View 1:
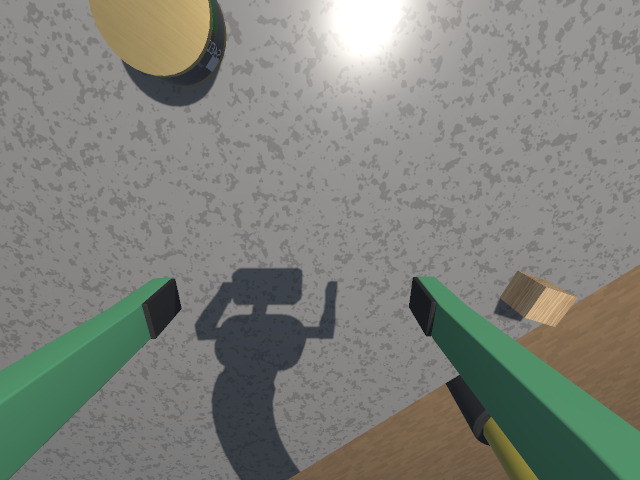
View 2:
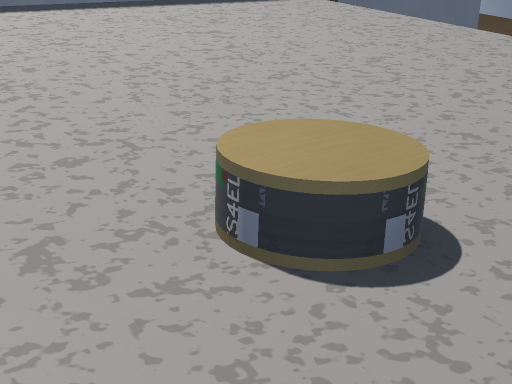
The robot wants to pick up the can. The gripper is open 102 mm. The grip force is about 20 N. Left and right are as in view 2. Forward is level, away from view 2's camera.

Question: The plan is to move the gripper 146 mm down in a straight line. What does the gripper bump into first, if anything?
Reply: Nothing
